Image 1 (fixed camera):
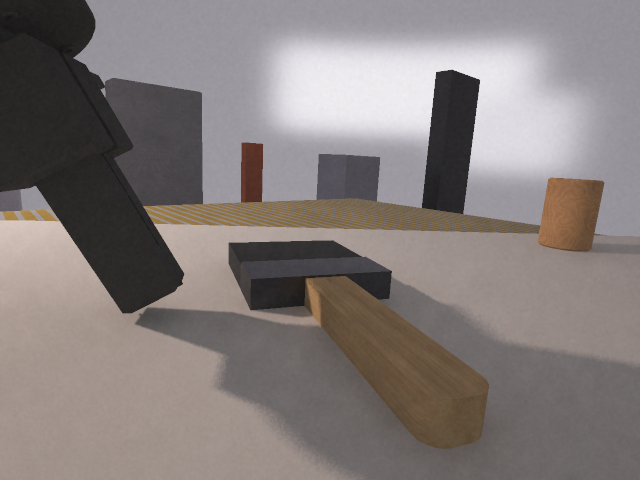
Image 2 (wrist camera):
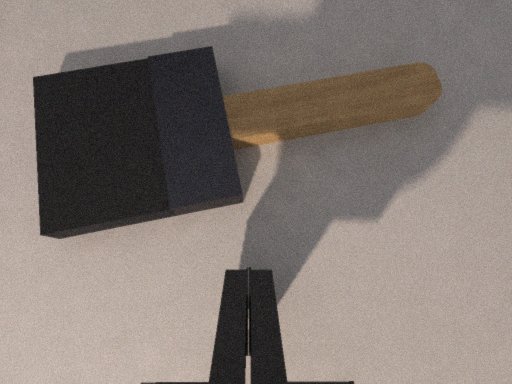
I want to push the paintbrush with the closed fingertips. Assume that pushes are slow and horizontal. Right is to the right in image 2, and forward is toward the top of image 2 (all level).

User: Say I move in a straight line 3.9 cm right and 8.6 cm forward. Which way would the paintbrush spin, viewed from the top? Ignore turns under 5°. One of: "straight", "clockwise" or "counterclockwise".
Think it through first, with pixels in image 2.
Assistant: The push goes from (248, 294) to (342, 78).
In image 2, it goes mostly up.
The center of mass is at (202, 128).
The push's line passes right of the center of mass.
Pushing up, right of the center of mass, turns it counterclockwise.
Answer: counterclockwise
